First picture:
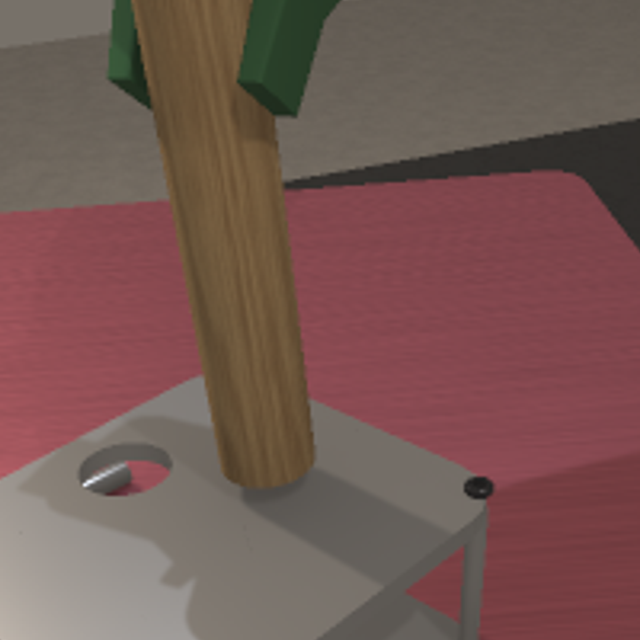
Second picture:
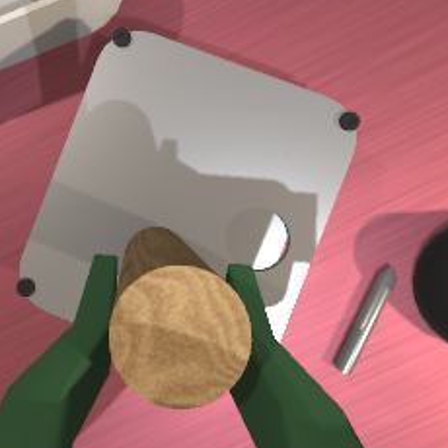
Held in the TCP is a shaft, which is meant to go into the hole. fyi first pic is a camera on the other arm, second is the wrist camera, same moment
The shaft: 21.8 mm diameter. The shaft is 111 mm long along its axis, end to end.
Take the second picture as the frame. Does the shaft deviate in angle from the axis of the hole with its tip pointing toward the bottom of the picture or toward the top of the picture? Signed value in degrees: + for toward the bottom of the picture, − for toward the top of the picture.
+2
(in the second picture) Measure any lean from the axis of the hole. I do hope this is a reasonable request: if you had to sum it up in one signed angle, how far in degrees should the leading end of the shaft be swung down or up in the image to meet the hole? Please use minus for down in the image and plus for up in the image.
+2°
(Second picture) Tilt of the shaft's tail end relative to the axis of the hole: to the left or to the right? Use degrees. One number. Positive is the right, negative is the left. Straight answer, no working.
+3
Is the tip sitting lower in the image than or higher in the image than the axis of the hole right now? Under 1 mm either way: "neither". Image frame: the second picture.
lower
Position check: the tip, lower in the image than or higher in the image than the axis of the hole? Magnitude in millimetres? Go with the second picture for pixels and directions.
lower, 6.1 mm
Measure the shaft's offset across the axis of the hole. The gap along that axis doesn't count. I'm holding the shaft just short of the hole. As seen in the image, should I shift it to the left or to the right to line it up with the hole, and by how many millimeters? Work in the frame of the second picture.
To the right, 34.9 mm
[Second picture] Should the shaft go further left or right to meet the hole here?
right
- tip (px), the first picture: (267, 459)
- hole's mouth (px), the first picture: (125, 468)
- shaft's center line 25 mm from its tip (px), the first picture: (252, 363)
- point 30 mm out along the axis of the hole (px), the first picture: (104, 355)
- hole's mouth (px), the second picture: (257, 239)
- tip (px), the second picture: (156, 258)
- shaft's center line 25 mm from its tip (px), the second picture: (158, 267)
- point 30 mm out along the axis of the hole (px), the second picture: (272, 250)
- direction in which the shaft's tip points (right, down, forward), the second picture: [0.02, 0.05, 1.00]
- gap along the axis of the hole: 5.9 mm
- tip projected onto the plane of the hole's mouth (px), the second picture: (156, 256)
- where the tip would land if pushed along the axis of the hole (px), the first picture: (269, 481)
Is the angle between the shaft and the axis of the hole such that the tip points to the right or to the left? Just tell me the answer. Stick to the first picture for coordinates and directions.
right
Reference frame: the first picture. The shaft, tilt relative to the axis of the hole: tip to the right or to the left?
right
